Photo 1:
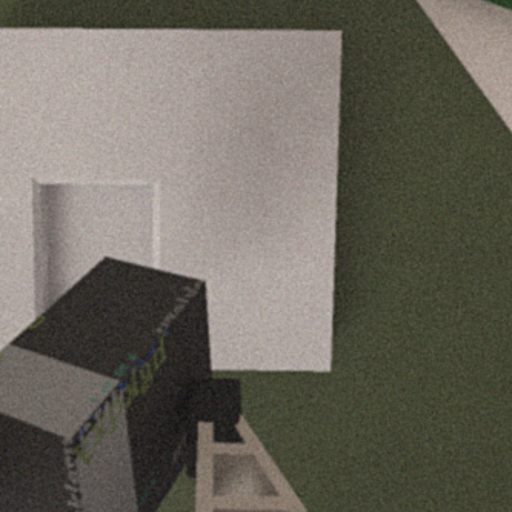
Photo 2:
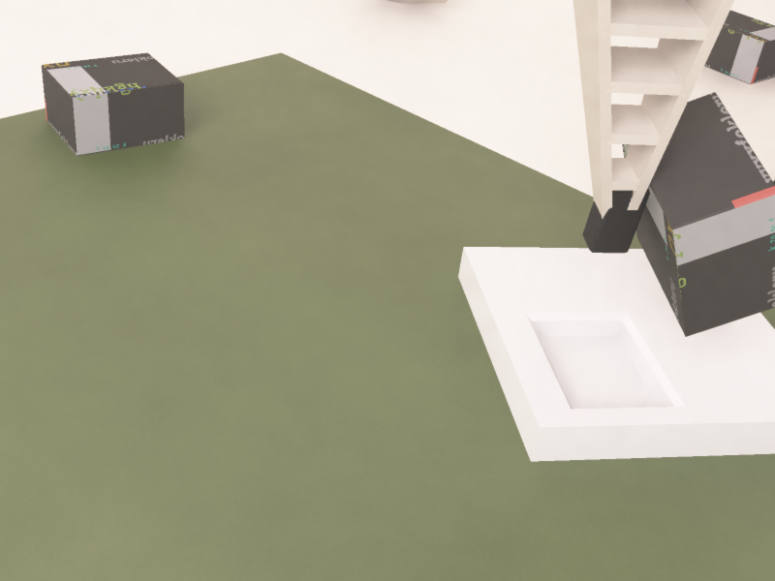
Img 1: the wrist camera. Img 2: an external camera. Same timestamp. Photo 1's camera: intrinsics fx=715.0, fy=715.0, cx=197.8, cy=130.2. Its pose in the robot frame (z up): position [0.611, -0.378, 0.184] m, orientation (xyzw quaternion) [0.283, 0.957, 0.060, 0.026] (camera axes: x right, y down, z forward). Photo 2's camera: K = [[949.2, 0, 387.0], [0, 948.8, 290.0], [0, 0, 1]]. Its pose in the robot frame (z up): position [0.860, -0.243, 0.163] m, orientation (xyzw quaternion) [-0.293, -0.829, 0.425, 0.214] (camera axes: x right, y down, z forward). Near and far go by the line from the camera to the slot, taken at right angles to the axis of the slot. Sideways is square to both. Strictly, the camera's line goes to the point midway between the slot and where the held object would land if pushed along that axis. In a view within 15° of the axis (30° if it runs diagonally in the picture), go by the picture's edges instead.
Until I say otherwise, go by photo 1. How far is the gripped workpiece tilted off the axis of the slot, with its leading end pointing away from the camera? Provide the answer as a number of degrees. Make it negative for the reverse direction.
-23.8

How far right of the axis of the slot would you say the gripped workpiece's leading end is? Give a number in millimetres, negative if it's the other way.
19.2

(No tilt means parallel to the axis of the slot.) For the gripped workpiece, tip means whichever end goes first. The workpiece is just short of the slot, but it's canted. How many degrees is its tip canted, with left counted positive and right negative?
-20.1°

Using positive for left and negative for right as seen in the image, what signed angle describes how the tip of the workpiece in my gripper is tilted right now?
-20.1°
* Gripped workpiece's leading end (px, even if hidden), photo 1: [161, 336]
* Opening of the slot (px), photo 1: [96, 262]
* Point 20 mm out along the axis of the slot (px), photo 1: [82, 290]
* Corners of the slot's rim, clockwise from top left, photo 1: [39, 185], [152, 186], [152, 337], [42, 336]
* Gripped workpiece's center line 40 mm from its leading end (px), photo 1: [38, 484]
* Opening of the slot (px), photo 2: [600, 356]
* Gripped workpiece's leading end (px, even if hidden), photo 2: [704, 271]
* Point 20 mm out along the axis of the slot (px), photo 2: [618, 296]
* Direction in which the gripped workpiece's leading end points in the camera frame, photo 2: [0.30, 0.57, 0.76]
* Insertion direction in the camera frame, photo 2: [-0.11, 0.83, 0.55]
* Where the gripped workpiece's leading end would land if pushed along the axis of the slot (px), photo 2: [671, 368]
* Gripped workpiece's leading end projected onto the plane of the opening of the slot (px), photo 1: [170, 284]

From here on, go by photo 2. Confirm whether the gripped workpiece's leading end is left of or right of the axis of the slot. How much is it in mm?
Right, 18.6 mm
